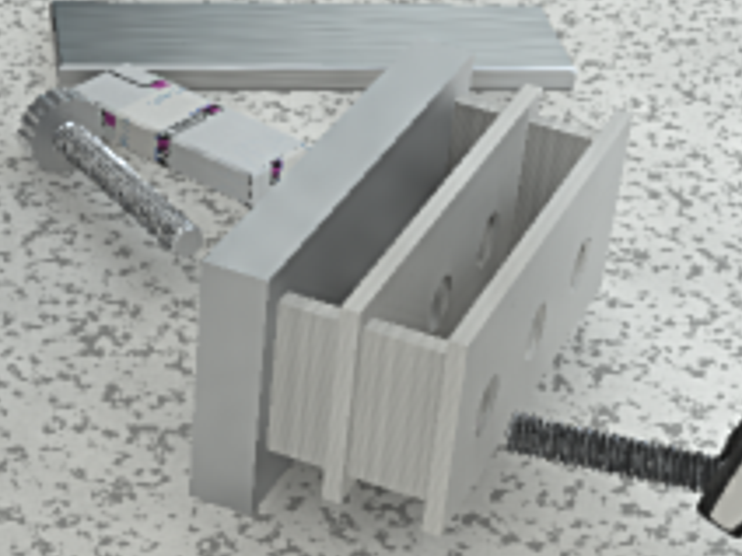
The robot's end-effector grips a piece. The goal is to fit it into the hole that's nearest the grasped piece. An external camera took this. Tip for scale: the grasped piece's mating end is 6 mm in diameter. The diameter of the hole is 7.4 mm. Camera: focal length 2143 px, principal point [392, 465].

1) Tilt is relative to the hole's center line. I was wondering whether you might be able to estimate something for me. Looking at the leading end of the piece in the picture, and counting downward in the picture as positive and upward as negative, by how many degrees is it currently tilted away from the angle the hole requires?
+5°
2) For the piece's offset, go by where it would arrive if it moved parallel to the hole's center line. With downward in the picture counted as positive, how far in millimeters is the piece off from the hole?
+2.4 mm
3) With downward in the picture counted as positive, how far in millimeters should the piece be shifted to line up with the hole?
-2.4 mm
